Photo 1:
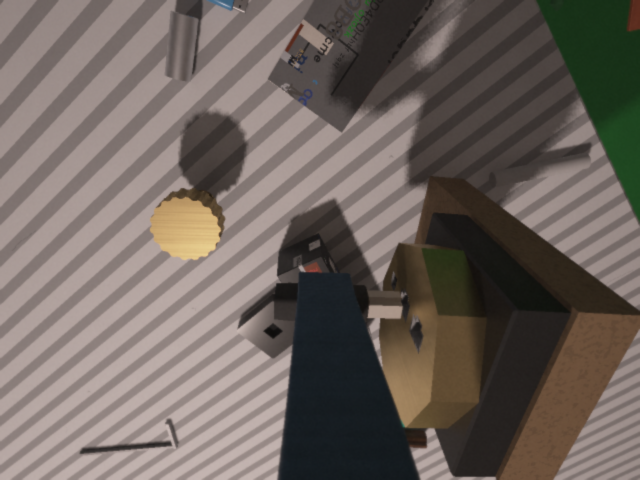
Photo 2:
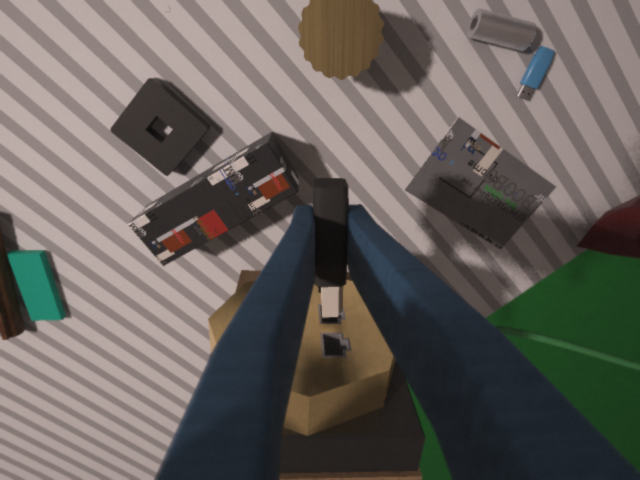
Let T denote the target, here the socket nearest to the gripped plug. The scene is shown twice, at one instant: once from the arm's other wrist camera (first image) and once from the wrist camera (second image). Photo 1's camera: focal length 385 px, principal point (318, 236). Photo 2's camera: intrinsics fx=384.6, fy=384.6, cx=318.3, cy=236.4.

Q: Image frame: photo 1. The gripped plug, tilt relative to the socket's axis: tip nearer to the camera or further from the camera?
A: Nearer

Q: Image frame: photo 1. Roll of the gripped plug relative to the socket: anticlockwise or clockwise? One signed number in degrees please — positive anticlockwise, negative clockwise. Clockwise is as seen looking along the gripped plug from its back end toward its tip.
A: 0

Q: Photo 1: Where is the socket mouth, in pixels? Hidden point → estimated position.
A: (403, 304)

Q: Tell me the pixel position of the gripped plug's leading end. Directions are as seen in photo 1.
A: (399, 304)

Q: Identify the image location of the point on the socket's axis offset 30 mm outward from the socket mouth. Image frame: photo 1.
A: (338, 301)

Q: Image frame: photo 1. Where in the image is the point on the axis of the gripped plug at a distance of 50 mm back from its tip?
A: (288, 301)

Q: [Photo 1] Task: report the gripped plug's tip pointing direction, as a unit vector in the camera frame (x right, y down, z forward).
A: [1.00, 0.04, 0.04]

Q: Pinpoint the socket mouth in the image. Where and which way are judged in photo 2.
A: (329, 313)

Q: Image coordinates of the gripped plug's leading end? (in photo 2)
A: (329, 309)

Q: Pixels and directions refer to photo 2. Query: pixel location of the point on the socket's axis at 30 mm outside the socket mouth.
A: (333, 251)

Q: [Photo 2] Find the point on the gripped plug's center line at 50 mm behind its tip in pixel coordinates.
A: (330, 197)

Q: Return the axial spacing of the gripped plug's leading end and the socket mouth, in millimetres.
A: 2.1 mm

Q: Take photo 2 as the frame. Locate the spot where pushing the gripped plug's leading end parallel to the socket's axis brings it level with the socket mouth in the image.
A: (328, 313)

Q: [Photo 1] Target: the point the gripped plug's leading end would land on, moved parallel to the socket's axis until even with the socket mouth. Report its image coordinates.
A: (403, 305)
